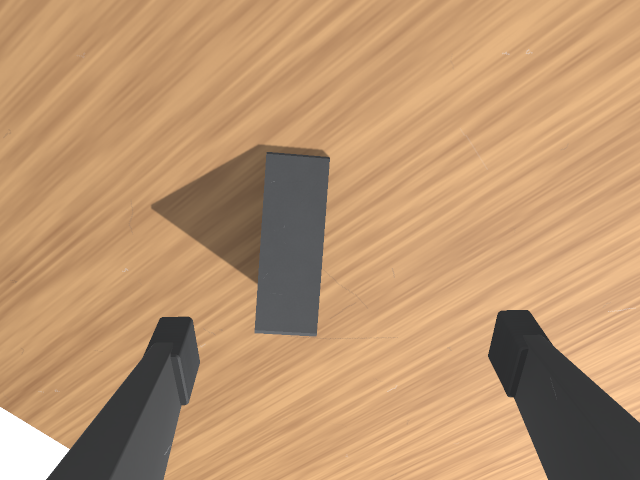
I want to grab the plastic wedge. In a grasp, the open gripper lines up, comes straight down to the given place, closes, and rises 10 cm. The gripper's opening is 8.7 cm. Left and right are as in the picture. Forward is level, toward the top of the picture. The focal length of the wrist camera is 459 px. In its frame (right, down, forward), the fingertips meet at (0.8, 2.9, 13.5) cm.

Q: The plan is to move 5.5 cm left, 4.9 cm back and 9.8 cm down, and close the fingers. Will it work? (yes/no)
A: no
